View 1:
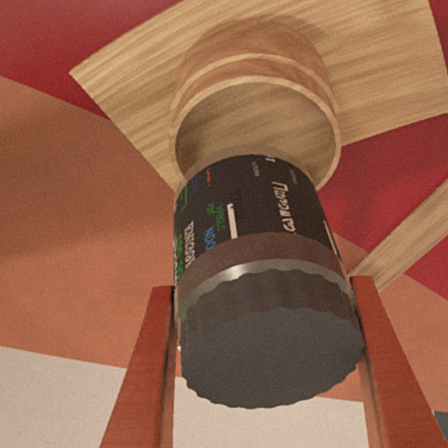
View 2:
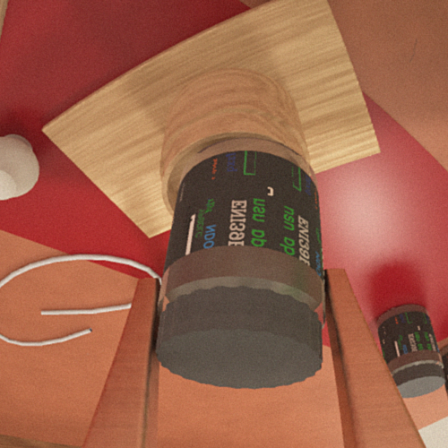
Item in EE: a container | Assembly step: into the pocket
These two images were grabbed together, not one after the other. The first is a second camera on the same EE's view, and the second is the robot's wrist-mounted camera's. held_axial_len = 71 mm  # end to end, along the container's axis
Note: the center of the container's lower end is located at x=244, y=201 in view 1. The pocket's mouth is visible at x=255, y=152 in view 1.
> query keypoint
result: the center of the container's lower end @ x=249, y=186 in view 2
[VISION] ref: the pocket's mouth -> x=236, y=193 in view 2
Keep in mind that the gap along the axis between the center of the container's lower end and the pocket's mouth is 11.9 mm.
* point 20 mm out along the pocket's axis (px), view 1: x=257, y=187
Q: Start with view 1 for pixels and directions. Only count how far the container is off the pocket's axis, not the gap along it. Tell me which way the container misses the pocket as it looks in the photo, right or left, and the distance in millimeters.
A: Left, 4.7 millimeters
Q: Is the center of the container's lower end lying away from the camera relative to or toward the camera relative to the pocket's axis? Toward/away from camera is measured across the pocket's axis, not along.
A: away
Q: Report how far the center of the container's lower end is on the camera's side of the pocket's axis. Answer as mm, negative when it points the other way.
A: -13.8
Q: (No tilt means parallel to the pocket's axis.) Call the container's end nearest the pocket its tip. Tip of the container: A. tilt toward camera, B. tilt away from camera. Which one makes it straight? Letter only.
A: A
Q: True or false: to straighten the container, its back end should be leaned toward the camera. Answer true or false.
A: false
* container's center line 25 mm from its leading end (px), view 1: x=252, y=247
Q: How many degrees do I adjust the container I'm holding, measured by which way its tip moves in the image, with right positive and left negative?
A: 5°
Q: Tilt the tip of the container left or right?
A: Right
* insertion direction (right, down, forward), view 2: [-0.04, -0.86, 0.51]
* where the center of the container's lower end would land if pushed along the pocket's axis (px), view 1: x=244, y=181
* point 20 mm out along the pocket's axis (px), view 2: x=238, y=227
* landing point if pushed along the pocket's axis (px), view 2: x=247, y=167
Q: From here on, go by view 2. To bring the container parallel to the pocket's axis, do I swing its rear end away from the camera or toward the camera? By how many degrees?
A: toward, 5°
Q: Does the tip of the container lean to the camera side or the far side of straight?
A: It leans to the camera side, by 5°.
